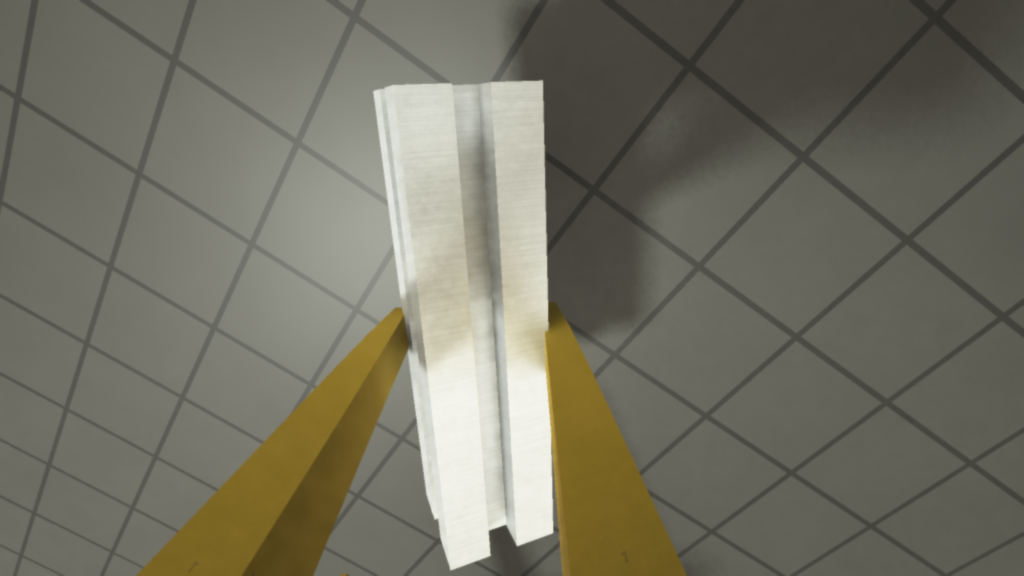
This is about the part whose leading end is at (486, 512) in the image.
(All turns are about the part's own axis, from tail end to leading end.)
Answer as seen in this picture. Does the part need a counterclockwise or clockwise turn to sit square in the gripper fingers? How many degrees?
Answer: clockwise, 22.3°
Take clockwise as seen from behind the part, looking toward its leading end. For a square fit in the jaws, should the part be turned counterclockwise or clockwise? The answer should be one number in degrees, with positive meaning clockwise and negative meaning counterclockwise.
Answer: 22.3
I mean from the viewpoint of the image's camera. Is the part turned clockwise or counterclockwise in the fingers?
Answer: counterclockwise
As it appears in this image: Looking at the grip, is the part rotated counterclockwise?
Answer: yes
